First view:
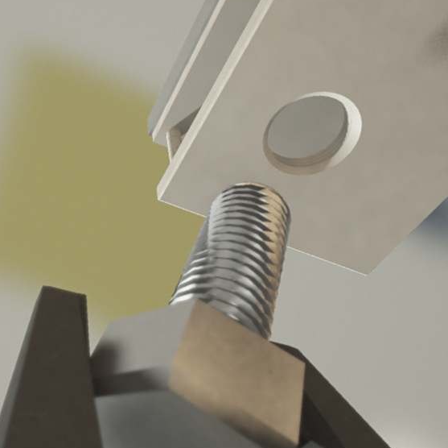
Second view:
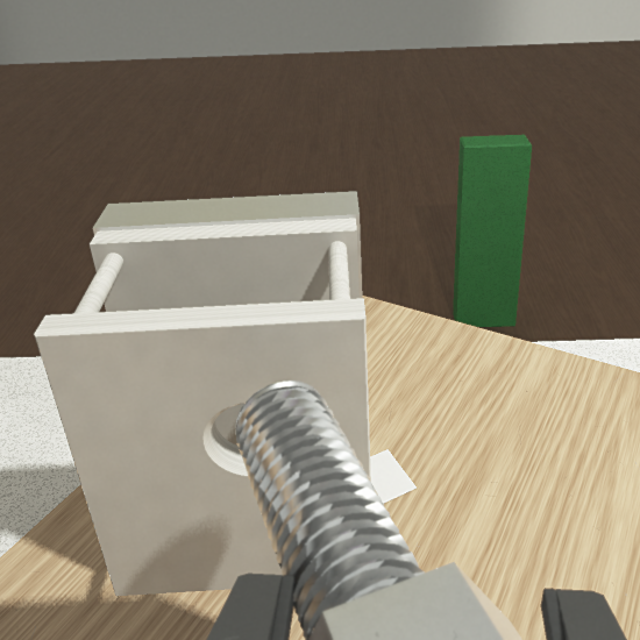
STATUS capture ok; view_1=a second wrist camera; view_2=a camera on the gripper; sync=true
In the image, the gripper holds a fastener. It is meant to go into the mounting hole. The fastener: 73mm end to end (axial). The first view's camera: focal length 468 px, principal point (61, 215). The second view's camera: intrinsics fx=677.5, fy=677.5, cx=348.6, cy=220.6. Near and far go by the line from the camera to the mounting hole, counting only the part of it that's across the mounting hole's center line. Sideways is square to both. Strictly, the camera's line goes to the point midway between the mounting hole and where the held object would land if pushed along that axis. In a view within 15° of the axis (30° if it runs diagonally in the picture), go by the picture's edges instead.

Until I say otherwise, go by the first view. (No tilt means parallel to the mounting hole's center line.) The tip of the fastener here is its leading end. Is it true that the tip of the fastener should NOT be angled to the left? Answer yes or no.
no

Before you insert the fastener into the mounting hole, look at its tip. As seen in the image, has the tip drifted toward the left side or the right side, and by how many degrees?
The right side, 15 degrees

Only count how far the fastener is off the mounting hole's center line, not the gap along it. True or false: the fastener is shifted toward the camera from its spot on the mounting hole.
False

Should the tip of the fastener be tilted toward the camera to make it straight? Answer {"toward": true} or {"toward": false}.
{"toward": true}

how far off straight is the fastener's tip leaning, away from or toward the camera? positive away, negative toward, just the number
+12°

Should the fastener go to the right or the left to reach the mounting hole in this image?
The right

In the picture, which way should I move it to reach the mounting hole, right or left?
right

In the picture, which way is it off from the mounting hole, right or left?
left
